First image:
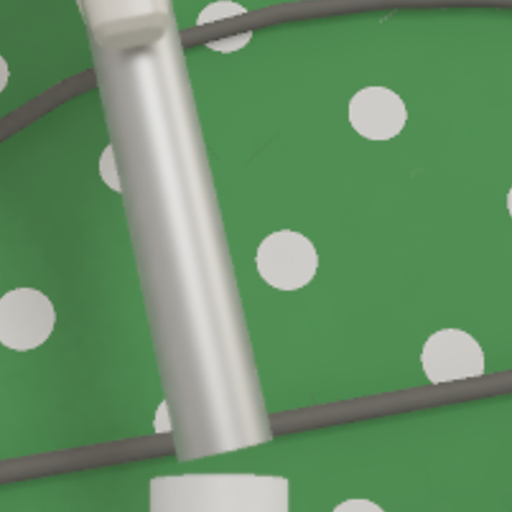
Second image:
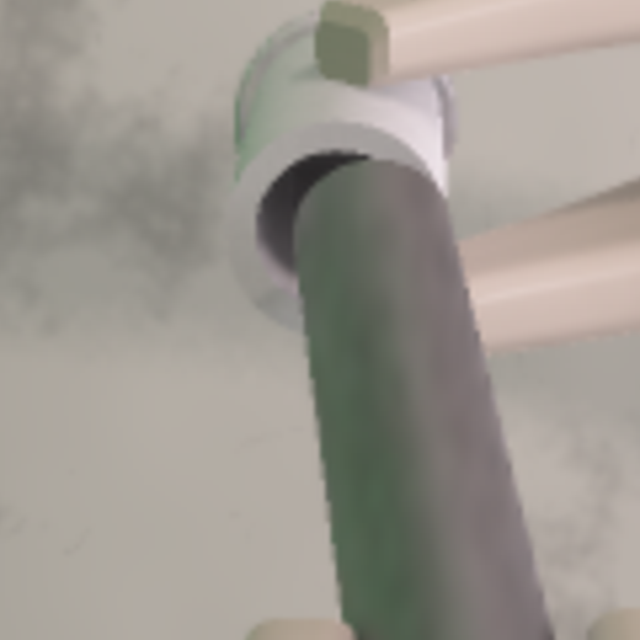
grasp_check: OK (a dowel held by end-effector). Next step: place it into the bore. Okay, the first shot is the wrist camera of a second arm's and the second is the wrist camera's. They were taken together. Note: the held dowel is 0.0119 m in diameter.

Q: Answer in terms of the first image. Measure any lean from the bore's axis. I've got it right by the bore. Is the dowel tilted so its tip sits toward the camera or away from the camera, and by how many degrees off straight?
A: Tip away from the camera, 6°
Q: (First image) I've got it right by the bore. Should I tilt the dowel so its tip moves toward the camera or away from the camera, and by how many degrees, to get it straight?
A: Tip toward the camera, 6°
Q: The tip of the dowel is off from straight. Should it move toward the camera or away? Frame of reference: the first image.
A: toward
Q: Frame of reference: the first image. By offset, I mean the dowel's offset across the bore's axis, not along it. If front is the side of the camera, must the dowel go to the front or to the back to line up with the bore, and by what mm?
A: To the back, 3 mm.
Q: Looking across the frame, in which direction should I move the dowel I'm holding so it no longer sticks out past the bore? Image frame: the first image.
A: To the left.
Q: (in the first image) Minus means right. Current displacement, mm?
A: -1 mm
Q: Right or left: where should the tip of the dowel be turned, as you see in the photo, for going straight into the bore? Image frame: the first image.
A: left
